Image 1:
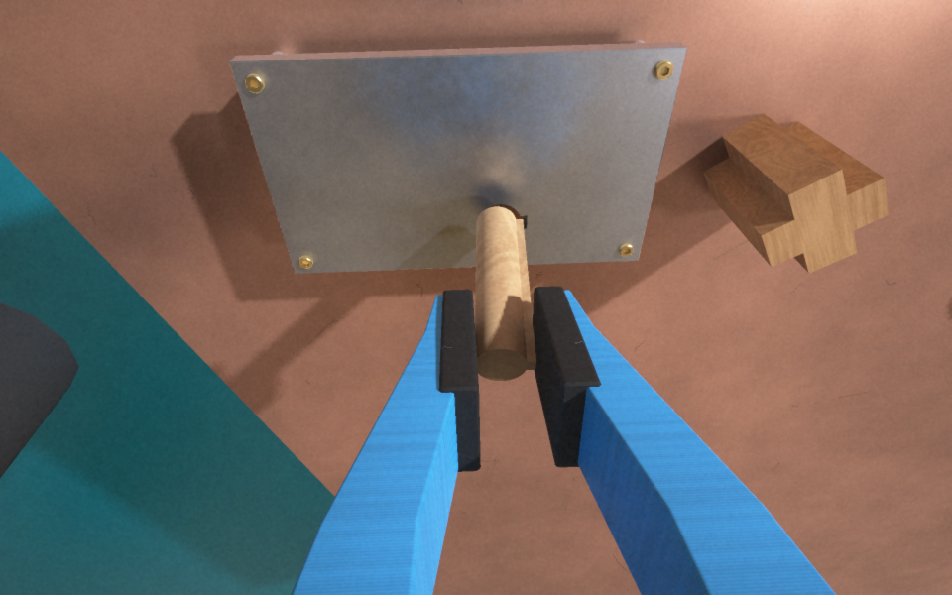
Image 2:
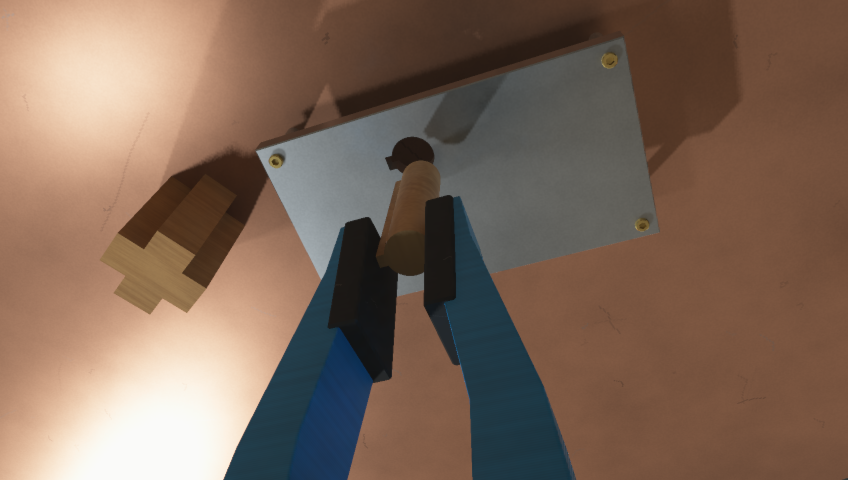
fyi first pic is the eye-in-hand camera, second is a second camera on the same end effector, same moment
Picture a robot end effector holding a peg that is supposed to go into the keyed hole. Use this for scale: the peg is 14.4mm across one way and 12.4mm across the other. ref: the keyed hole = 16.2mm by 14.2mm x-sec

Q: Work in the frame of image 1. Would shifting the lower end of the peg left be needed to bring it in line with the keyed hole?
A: No
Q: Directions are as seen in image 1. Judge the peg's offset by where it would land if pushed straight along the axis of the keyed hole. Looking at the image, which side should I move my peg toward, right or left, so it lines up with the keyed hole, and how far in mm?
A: Right, 1.1 mm
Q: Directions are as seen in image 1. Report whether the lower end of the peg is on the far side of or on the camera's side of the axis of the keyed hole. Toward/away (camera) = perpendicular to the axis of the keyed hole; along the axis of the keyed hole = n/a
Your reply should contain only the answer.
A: Camera's side
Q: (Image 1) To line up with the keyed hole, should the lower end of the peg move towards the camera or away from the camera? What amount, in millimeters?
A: Away, 5.2 mm
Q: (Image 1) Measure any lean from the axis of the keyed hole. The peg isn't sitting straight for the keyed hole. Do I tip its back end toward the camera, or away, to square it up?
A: Toward
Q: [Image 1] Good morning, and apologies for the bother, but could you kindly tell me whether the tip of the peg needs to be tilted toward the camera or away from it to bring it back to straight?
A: Away
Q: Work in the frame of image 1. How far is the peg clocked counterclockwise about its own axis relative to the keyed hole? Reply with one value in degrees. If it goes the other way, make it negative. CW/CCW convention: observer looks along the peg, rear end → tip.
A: 0
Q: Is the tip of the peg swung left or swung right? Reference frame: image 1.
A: It's swung right.
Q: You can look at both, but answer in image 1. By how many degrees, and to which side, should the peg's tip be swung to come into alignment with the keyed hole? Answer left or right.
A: 4 degrees, left
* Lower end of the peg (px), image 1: (496, 223)
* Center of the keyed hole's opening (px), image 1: (499, 223)
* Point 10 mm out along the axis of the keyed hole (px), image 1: (502, 239)
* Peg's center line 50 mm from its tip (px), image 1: (500, 348)
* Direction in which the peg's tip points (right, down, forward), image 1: [0.01, -0.70, 0.71]
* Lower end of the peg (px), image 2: (421, 179)
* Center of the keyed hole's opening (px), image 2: (413, 156)
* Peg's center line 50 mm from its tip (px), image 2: (410, 244)
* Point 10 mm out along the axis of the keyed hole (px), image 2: (410, 169)
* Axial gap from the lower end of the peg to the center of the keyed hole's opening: 8.1 mm
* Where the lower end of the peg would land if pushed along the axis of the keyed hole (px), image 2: (423, 168)
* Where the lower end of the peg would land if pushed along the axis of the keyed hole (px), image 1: (494, 210)
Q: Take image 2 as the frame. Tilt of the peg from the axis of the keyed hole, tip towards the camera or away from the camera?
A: Away
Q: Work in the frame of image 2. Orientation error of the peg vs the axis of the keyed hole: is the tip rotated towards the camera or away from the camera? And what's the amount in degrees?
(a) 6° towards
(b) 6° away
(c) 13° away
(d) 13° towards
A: b
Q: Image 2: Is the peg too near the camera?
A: No
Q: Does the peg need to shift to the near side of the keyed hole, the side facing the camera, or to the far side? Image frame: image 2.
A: near
